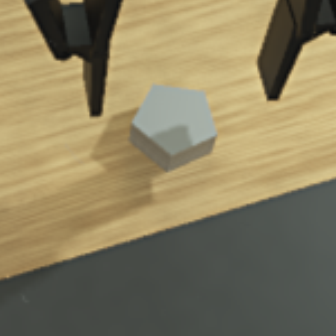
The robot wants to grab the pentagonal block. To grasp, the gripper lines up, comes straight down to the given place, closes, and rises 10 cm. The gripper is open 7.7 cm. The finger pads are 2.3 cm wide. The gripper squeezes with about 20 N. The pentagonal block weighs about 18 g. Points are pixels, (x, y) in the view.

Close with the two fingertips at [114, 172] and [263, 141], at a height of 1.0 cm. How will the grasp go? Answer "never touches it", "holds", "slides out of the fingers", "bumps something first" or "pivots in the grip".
holds
